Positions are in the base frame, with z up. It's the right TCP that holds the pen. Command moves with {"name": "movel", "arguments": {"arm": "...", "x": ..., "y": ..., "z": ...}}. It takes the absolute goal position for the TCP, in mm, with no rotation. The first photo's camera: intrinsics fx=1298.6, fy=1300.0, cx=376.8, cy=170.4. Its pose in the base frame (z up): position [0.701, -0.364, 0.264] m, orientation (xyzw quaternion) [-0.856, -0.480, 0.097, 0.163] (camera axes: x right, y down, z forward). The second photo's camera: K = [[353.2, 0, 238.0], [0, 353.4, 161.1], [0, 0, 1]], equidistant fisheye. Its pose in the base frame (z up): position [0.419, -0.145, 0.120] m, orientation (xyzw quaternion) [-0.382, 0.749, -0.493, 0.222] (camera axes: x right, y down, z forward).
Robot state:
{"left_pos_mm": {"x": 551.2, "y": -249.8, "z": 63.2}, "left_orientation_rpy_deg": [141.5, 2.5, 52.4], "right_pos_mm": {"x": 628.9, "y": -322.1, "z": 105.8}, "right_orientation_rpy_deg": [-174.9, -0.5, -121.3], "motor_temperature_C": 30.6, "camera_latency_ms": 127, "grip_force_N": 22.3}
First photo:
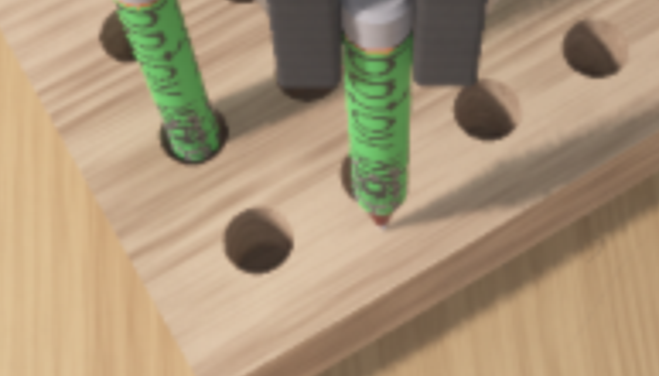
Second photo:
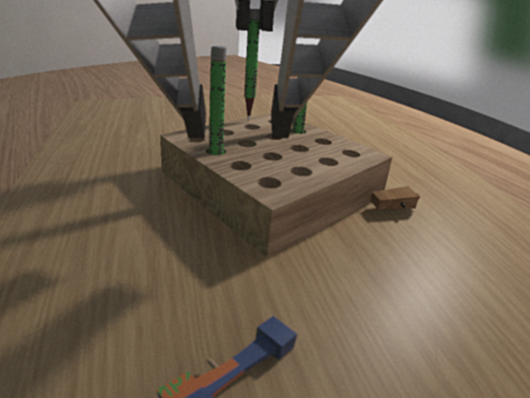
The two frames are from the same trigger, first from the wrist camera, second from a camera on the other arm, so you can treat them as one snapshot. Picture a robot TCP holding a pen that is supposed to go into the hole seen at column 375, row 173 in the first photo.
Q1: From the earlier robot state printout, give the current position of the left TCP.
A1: {"x": 551.2, "y": -249.8, "z": 63.2}

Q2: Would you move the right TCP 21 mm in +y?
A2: {"name": "movel", "arguments": {"arm": "right", "x": 628.9, "y": -301.1, "z": 105.8}}

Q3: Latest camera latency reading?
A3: 127 ms

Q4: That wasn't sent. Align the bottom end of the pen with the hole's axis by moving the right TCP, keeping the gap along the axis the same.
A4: {"name": "movel", "arguments": {"arm": "right", "x": 618.4, "y": -317.1, "z": 105.8}}
